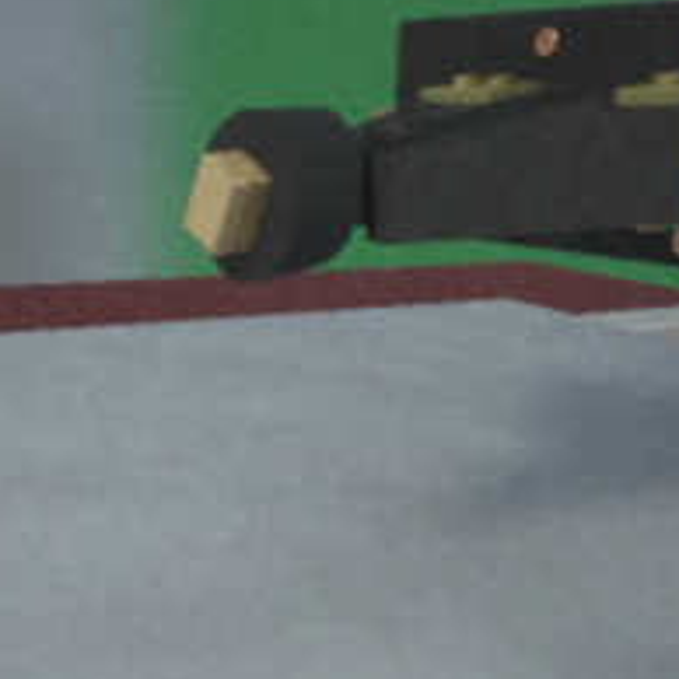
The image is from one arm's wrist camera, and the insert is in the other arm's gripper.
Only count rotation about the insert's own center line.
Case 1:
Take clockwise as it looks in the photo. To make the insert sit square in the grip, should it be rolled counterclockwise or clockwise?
counterclockwise
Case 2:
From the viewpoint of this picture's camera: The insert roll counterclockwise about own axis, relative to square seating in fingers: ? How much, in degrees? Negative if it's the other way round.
-28
